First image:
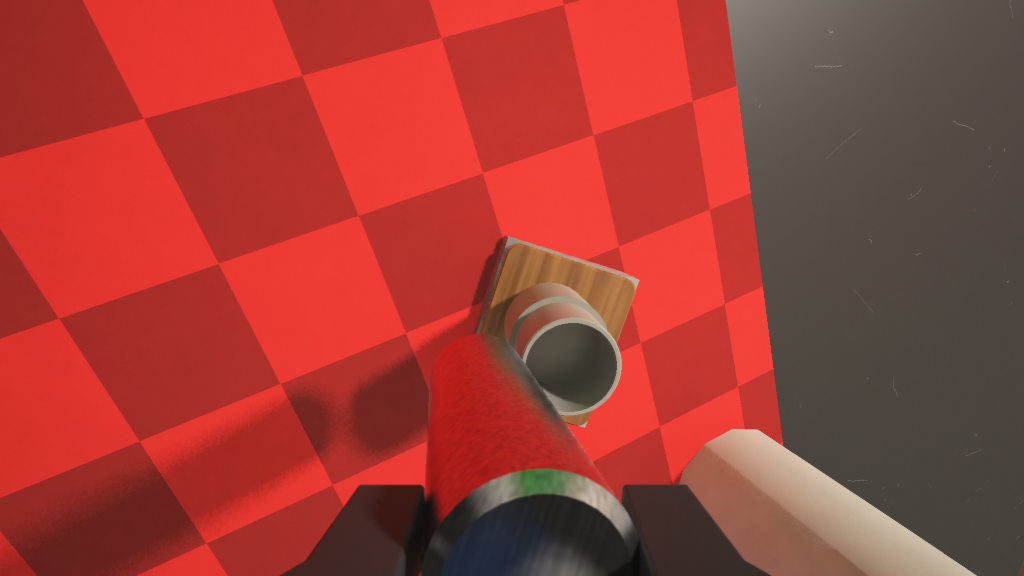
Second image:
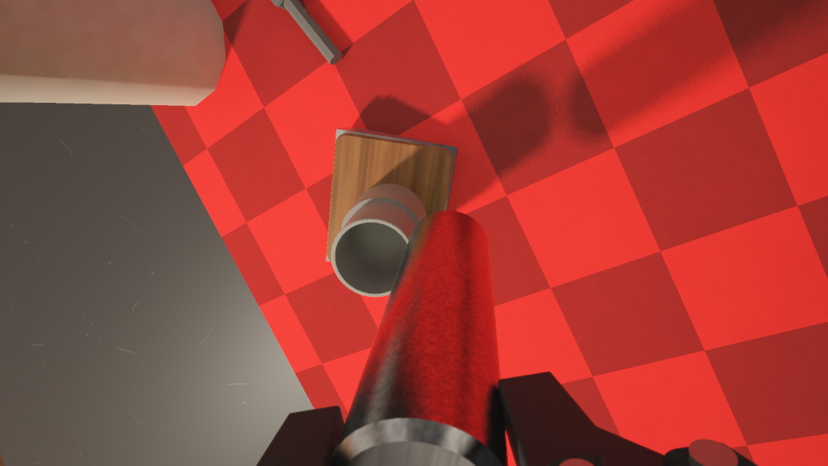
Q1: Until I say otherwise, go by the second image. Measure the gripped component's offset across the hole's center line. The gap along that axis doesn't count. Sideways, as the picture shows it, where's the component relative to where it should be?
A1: Too far right
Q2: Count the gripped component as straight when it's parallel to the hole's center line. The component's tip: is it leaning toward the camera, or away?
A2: toward
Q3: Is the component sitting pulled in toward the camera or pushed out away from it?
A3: Pulled in toward the camera, 11.6 mm.
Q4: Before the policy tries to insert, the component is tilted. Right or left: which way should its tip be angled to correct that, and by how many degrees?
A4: Left, 3 degrees
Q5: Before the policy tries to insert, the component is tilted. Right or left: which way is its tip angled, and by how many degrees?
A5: Right, 3 degrees
